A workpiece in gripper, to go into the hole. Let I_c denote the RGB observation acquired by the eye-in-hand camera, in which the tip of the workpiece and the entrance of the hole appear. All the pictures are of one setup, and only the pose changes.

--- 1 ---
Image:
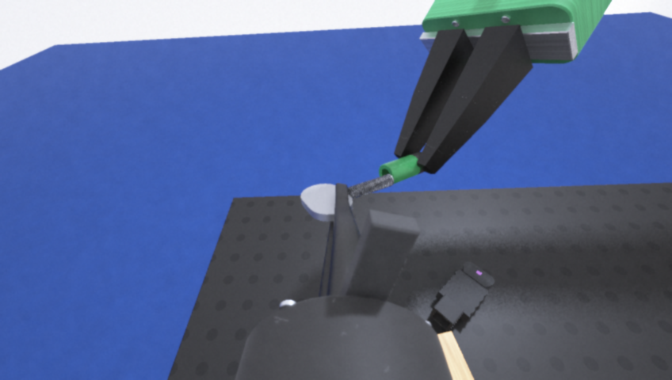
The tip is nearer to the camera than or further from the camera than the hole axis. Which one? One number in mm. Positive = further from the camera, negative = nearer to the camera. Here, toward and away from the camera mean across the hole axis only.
-6

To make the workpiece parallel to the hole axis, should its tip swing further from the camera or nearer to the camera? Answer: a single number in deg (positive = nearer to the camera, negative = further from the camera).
-4

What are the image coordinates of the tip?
(390, 179)

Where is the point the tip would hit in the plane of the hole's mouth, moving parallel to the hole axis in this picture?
(393, 178)

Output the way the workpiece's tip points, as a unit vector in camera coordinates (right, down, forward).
[0.88, -0.28, 0.39]

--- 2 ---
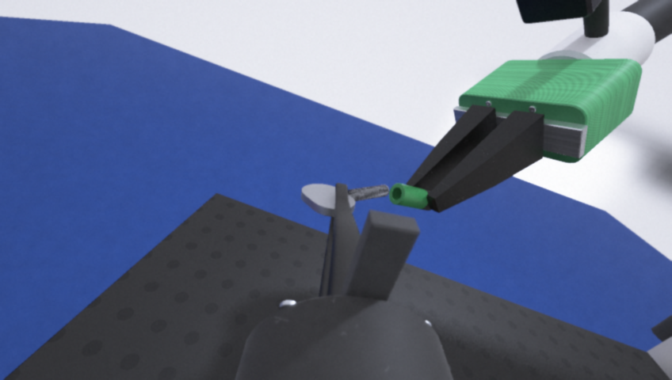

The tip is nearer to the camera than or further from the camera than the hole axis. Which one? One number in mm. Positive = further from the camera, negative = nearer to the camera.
+1

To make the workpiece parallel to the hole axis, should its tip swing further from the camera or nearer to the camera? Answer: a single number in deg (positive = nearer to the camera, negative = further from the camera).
+3

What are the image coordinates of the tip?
(385, 190)

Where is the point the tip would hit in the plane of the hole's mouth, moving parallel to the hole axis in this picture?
(395, 192)

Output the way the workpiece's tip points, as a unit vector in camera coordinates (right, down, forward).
[0.82, -0.11, 0.57]

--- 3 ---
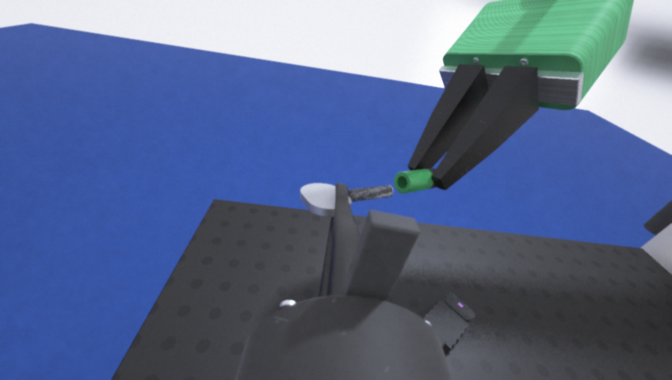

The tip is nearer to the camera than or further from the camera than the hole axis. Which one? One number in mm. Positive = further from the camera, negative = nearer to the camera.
0

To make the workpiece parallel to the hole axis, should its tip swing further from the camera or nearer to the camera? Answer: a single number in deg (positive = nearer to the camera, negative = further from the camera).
-9

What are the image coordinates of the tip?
(389, 190)

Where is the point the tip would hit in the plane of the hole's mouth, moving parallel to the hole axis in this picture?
(402, 188)

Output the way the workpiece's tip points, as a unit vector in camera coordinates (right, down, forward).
[0.90, -0.09, 0.43]

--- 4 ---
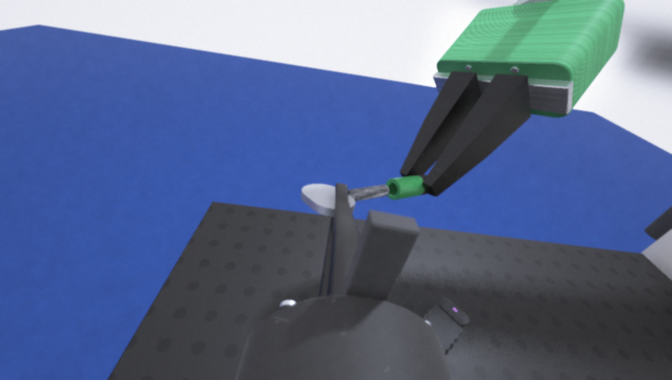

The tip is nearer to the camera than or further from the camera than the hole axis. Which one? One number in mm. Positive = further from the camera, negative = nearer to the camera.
0

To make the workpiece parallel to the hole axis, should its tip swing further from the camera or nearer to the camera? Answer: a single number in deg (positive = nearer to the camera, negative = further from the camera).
0

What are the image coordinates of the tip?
(385, 190)

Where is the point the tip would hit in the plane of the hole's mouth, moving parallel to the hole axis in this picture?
(392, 189)

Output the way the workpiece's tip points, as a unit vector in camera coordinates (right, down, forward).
[0.82, -0.11, 0.57]

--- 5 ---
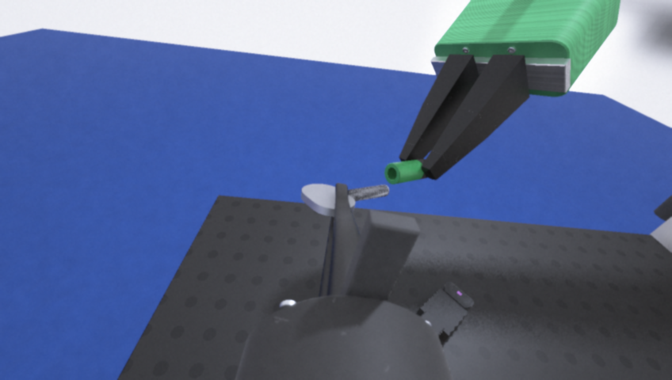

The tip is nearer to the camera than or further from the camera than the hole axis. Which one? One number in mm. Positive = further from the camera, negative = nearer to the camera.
-1

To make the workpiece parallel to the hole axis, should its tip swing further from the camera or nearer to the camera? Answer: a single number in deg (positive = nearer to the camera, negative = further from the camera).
+1

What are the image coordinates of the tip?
(385, 190)

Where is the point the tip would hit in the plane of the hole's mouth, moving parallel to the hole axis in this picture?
(395, 188)

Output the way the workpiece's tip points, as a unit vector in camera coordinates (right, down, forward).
[0.82, -0.11, 0.57]

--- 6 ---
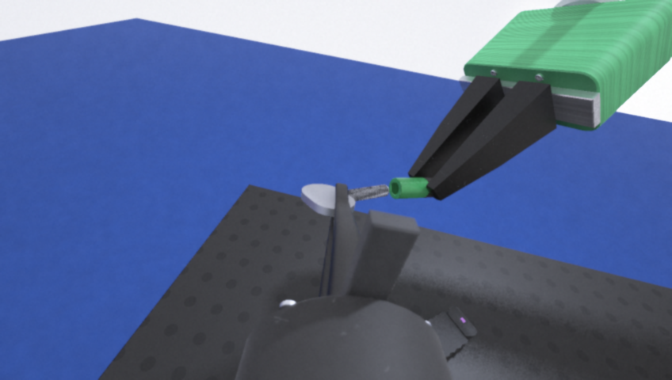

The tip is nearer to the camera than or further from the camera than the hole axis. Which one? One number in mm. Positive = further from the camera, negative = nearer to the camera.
-6

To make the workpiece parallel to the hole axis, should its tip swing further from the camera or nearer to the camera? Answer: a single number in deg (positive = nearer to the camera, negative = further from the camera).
+10

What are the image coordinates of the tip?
(385, 190)

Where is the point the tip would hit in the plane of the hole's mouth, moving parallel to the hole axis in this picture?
(399, 190)

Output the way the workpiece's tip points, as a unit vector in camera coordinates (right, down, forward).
[0.82, -0.11, 0.57]

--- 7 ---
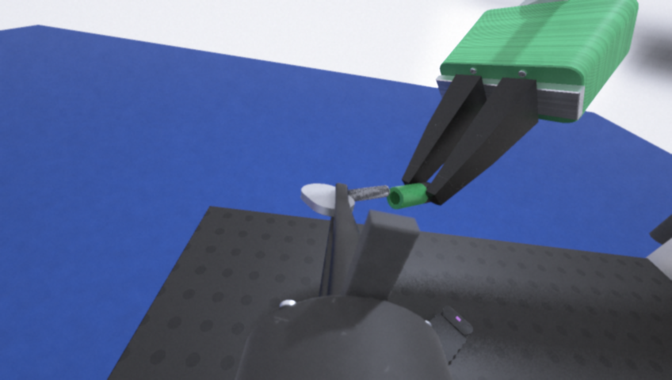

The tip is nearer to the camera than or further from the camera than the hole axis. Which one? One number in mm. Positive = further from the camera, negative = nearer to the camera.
+5

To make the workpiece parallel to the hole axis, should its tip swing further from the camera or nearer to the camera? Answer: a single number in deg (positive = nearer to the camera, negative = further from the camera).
-1

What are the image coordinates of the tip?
(385, 191)

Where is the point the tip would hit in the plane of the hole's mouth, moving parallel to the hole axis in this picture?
(387, 190)

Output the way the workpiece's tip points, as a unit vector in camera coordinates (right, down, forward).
[0.83, -0.09, 0.55]

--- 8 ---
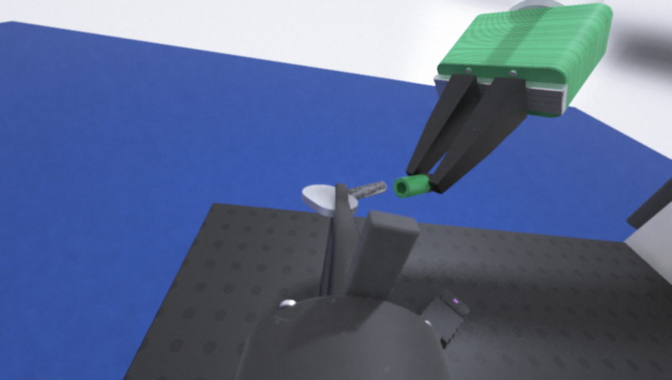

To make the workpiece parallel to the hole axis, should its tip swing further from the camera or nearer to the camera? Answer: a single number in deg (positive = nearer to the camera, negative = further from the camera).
+2

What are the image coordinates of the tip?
(382, 187)

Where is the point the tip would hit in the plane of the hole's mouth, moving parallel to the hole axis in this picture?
(400, 183)

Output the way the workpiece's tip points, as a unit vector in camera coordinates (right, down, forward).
[0.76, -0.17, 0.63]
